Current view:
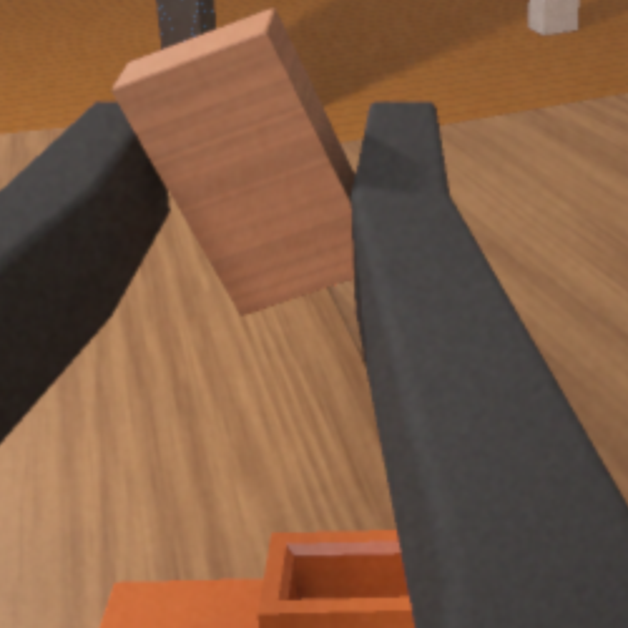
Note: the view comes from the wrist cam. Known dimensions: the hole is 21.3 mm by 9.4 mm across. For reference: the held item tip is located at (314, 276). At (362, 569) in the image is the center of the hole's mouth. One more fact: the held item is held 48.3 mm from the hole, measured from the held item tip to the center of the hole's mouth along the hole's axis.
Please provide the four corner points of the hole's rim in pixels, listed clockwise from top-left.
(293, 549), (433, 545), (434, 590), (287, 593)
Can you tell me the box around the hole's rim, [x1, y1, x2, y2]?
[287, 545, 434, 593]
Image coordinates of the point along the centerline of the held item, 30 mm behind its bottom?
(212, 83)
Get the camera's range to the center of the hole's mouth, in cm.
18.1 cm
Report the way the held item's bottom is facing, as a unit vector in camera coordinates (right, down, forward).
[0.36, 0.82, 0.45]
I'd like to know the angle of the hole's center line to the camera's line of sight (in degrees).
48 deg
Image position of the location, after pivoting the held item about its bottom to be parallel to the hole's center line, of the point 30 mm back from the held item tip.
(302, 60)
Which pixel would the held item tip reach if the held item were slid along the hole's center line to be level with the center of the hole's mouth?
(330, 562)
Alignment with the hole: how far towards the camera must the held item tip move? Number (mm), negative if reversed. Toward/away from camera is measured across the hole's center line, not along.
2.1
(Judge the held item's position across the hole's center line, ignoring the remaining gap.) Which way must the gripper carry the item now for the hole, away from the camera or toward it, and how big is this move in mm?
Toward the camera, 2.1 mm.
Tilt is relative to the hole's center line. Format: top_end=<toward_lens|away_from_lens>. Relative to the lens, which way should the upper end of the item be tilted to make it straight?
top_end=away_from_lens
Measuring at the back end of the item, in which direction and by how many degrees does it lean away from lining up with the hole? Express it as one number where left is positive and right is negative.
+21°
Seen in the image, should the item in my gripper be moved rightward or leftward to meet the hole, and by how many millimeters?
Rightward, 4.7 mm
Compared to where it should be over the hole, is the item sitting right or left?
left
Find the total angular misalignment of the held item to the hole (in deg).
21 deg
